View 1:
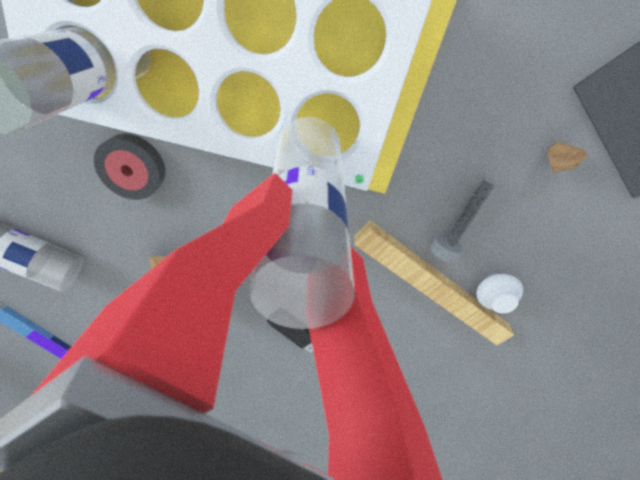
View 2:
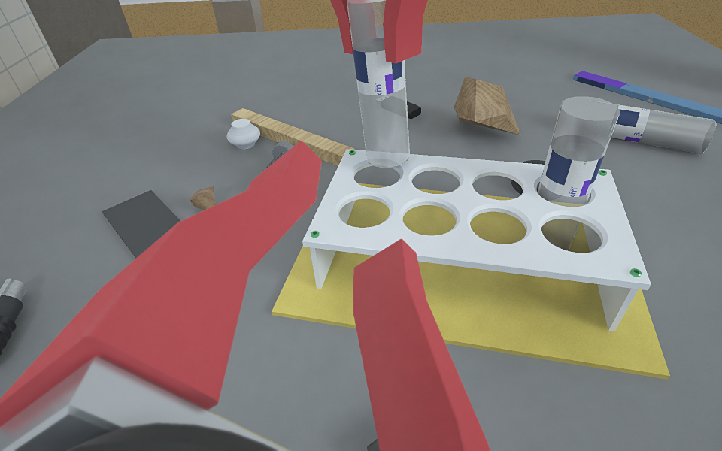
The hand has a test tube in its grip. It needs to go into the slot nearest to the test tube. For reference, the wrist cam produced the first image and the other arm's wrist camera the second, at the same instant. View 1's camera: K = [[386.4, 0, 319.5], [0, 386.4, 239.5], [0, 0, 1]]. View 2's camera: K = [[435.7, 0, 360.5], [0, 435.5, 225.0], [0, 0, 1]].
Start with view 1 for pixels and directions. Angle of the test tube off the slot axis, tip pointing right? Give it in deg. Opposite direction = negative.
-5
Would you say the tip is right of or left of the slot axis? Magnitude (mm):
Left, 6.0 mm
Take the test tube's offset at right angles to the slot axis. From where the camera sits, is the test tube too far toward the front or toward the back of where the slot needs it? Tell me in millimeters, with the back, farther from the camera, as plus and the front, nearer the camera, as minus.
+7.9 mm
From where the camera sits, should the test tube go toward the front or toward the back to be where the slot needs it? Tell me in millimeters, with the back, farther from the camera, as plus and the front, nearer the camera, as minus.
-7.9 mm
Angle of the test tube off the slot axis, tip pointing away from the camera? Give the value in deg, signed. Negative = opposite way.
-3
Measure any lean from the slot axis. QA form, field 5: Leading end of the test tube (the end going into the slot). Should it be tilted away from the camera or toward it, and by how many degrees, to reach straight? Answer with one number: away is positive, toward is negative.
3°
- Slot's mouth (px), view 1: (327, 128)
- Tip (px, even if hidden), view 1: (309, 146)
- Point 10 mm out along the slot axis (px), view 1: (326, 135)
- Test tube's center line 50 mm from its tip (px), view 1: (306, 206)
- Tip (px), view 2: (388, 158)
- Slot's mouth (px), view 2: (376, 172)
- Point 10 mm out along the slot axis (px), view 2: (376, 159)
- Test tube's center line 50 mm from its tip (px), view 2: (381, 80)
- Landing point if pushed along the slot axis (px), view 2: (388, 166)
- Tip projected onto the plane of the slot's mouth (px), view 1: (310, 141)
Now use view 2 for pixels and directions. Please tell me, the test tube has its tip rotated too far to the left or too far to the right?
Too far to the right.
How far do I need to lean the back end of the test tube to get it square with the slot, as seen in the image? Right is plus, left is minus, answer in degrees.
4°
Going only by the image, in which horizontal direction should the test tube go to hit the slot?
Leftward
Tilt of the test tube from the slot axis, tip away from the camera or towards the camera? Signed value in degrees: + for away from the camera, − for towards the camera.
-4
